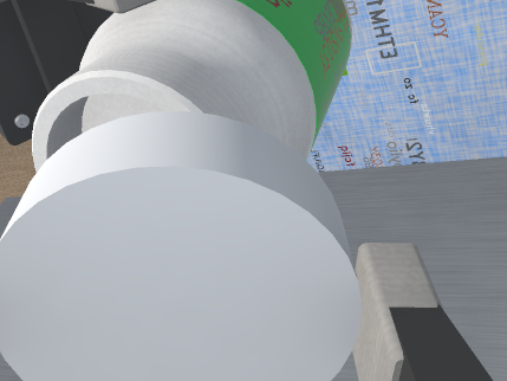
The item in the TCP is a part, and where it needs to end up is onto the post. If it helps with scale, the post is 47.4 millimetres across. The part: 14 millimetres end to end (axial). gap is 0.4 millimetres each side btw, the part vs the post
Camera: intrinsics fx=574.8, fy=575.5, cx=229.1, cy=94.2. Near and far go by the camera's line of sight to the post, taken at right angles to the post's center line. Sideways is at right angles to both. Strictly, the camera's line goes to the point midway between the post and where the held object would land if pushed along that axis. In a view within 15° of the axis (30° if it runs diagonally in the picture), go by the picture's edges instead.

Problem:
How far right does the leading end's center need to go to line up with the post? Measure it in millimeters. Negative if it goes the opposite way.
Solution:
-14.6

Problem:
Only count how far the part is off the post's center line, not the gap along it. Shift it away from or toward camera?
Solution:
Away

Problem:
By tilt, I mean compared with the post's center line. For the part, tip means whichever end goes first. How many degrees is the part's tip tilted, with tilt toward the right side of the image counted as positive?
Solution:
-17°

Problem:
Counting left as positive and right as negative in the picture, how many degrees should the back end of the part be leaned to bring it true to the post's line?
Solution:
17°
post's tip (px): (130, 182)
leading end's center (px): (181, 252)
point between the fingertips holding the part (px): (177, 283)
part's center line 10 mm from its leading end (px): (176, 300)
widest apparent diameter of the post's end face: 228 px
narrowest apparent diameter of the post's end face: 168 px
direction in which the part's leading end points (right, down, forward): [0.00, -0.46, 0.89]
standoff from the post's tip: 18.5 mm
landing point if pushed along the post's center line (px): (220, 188)
